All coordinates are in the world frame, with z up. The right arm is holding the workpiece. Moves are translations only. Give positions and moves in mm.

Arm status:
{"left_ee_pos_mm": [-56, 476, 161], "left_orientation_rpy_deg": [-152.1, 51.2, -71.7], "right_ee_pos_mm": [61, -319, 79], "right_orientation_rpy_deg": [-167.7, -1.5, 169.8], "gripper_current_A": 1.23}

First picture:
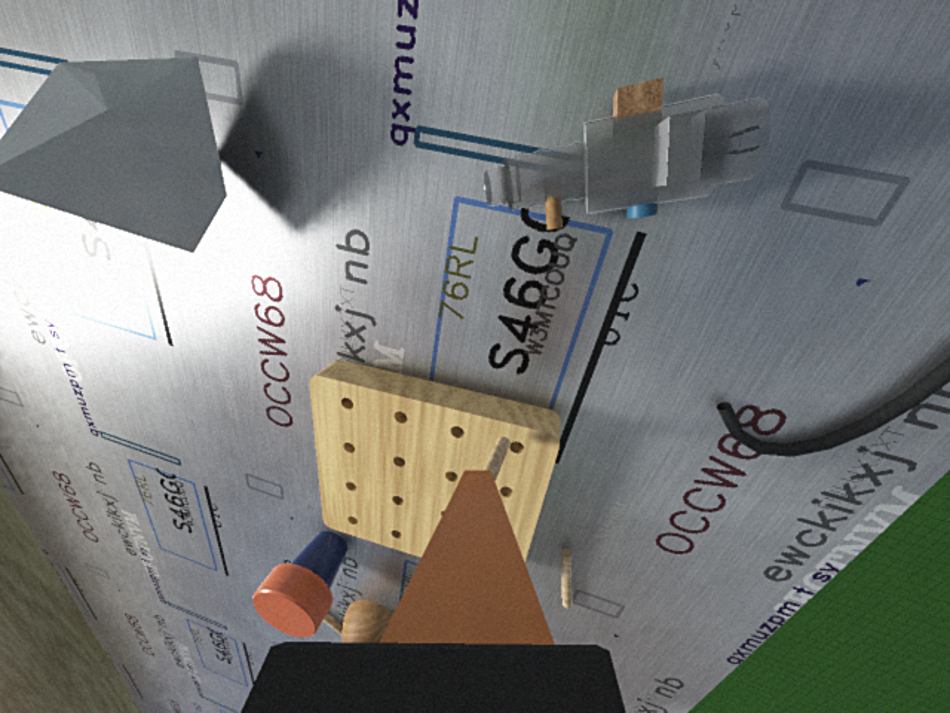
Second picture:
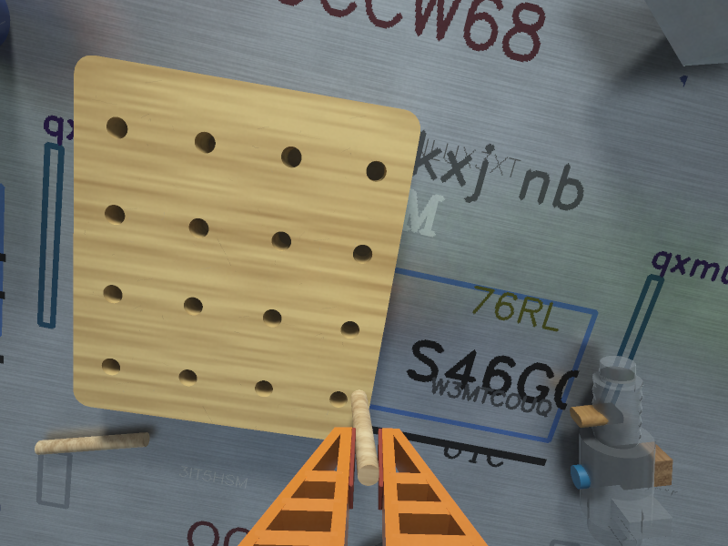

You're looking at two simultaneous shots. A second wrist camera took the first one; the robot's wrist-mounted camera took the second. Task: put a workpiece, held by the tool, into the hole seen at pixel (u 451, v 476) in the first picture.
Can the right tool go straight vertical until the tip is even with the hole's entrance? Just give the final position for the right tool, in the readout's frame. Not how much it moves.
[61, -319, 73]
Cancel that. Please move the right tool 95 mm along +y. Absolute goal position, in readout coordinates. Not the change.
[61, -224, 79]
